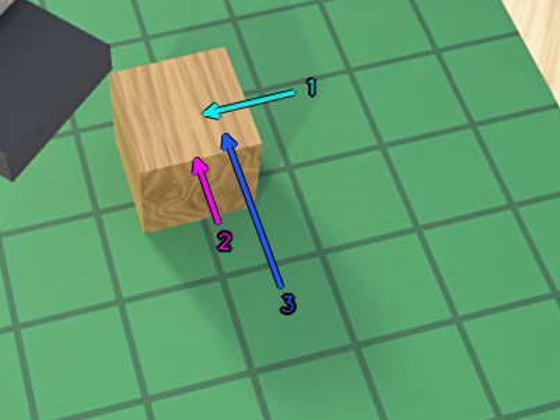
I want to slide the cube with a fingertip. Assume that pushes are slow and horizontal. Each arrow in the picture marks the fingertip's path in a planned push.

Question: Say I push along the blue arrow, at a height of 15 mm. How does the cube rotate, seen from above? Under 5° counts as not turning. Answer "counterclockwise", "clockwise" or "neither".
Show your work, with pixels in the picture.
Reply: The push goes from (280, 286) to (225, 136).
In the picture, it goes mostly up.
The center of mass is at (183, 141). Projected to the push's height, it's at (183, 148).
The push's line passes right of the center of mass.
Pushing up, right of the center of mass, turns it counterclockwise.
Answer: counterclockwise
